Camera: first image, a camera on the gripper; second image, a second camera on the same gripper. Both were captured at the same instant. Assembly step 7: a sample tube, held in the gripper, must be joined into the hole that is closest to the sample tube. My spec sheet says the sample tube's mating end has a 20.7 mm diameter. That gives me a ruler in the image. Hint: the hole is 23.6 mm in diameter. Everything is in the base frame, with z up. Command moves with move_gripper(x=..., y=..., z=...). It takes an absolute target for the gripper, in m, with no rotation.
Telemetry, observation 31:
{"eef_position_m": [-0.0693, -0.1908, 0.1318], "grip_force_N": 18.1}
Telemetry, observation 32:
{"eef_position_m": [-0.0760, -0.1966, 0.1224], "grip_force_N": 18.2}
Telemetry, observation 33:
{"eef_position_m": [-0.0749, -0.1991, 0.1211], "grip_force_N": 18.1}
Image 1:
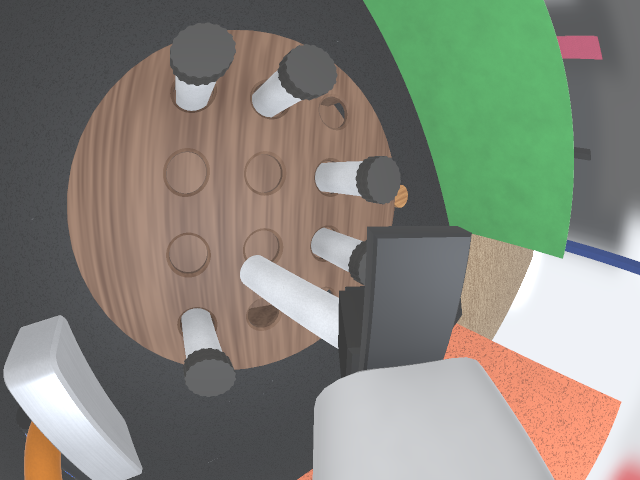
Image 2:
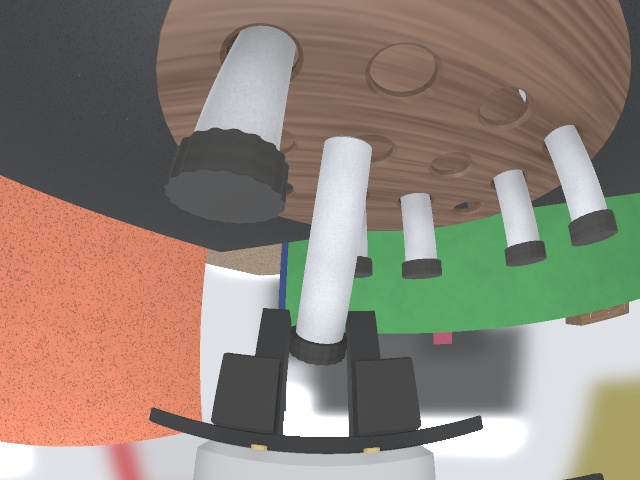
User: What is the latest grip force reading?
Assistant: 18.1 N

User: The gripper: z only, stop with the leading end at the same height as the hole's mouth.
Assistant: move_gripper(x=-0.0749, y=-0.1991, z=0.1179)
